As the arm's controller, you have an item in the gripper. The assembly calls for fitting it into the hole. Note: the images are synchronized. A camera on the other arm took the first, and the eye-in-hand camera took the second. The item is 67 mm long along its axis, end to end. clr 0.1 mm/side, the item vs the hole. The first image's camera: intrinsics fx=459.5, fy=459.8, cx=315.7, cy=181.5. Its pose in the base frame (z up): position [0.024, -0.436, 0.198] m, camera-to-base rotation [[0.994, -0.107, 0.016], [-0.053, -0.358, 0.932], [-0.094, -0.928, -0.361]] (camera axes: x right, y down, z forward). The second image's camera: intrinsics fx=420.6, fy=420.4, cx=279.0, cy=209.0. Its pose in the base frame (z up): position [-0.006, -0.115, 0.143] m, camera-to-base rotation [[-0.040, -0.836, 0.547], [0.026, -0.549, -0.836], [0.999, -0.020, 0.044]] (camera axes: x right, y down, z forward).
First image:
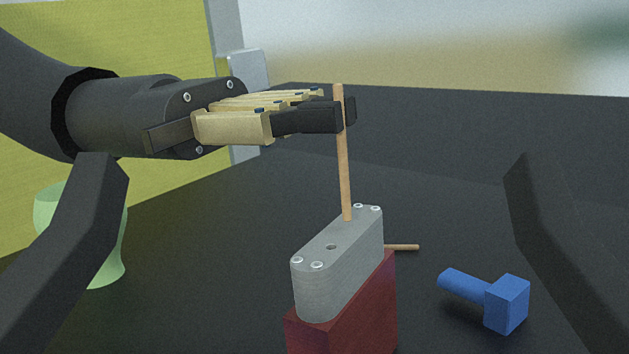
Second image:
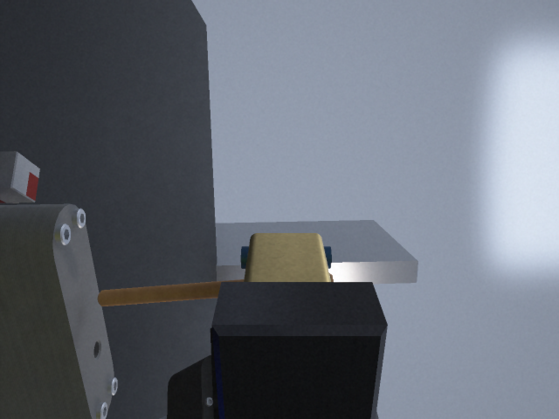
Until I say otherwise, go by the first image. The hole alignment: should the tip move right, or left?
left

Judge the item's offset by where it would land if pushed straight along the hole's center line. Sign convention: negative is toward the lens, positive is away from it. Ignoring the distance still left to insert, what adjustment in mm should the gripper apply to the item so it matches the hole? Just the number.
-16.9

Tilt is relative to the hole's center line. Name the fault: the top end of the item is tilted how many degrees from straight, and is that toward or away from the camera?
5 degrees away from the camera

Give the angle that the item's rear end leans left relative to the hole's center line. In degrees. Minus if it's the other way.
0
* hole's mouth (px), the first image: (331, 246)
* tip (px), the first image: (347, 220)
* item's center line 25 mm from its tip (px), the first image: (343, 172)
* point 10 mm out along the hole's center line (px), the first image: (329, 227)
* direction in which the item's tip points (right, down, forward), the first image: [0.09, 0.96, 0.27]
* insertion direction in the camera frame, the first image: [0.09, 0.93, 0.36]
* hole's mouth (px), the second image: (97, 349)
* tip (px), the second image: (100, 298)
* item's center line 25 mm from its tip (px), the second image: (186, 291)
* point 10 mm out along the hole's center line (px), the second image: (130, 348)
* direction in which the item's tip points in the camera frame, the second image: [-1.00, 0.08, 0.03]
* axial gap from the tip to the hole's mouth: 4.1 mm
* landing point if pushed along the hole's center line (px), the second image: (85, 298)
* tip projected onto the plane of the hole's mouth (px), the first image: (348, 228)

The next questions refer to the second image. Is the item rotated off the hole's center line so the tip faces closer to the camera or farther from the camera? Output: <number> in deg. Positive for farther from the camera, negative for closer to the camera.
5

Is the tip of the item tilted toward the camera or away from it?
away
